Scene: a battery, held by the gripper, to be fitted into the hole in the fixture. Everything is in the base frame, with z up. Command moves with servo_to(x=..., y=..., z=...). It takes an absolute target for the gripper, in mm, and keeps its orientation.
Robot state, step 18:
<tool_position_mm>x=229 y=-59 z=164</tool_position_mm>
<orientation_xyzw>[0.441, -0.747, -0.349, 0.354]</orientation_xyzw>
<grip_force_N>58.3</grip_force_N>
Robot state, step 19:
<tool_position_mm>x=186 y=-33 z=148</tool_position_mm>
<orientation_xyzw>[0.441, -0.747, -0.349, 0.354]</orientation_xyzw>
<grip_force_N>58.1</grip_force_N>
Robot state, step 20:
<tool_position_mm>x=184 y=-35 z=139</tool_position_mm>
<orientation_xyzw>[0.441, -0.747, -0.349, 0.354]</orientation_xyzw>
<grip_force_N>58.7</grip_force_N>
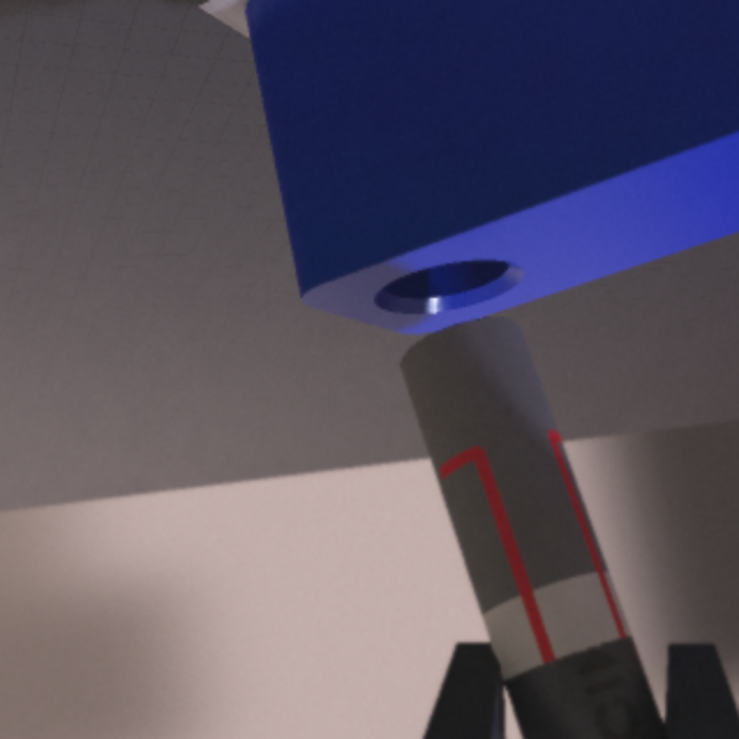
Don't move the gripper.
servo_to(x=184, y=-35, z=139)
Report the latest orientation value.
[0.441, -0.747, -0.349, 0.354]
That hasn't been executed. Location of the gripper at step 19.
x=186 y=-33 z=148
